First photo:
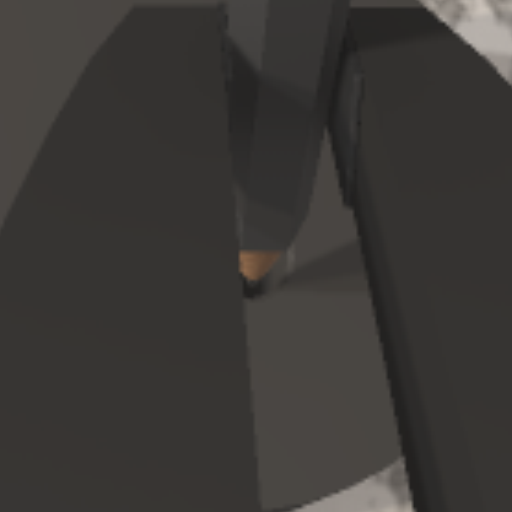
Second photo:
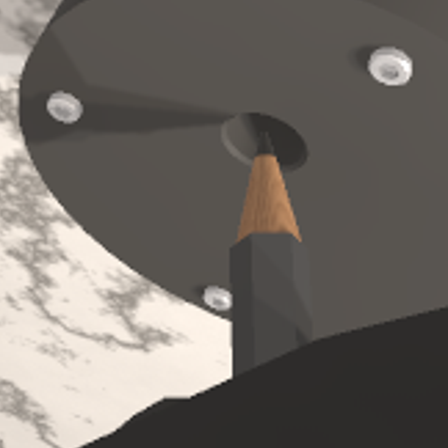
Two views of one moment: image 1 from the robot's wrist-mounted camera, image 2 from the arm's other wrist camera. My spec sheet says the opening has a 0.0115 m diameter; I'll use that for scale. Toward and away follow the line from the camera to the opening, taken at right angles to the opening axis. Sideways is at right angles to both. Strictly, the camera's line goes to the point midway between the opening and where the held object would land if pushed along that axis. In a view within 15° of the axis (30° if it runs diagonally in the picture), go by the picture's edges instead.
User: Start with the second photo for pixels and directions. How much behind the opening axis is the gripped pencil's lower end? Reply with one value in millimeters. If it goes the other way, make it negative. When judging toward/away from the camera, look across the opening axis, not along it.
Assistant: -4.8

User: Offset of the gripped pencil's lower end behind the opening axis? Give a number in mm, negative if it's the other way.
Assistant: -4.8

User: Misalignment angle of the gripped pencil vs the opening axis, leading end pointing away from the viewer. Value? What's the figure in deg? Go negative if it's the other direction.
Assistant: -2

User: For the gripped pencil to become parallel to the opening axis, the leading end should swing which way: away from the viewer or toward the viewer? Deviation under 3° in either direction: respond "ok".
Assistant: ok
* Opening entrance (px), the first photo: (245, 250)
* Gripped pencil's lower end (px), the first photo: (251, 282)
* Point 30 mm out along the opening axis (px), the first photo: (358, 154)
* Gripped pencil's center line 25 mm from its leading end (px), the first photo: (265, 184)
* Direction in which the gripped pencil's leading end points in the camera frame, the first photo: [0.00, 0.51, 0.86]
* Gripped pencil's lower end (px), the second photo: (263, 133)
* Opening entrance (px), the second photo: (264, 143)
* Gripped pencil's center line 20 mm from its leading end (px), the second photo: (269, 263)
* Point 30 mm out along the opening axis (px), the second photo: (193, 318)
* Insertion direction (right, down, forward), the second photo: [0.34, -0.88, 0.34]
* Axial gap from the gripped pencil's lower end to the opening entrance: 2.1 mm
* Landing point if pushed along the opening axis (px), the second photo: (268, 122)
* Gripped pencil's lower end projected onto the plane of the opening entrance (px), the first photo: (244, 288)
